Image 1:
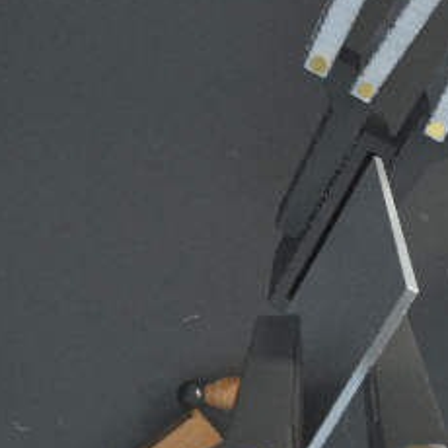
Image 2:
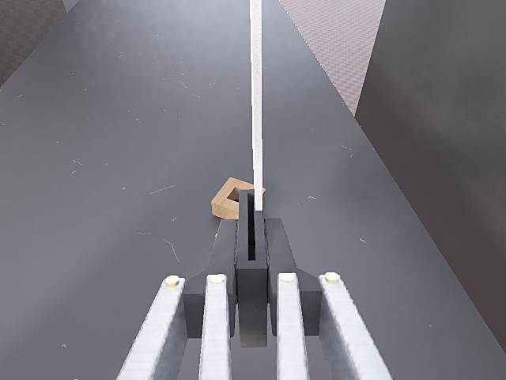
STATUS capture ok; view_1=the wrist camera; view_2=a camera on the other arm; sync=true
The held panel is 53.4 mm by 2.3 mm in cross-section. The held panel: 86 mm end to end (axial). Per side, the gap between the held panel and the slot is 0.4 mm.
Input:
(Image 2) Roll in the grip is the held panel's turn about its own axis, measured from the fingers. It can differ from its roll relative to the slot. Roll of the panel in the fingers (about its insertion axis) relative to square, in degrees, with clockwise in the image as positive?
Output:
29.9°

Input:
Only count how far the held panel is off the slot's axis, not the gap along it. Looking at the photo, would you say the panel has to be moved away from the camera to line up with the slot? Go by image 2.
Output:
Yes

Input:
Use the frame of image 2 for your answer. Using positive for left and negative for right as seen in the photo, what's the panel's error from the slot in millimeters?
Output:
-3 mm

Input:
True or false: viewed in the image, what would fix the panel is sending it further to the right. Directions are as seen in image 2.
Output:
False
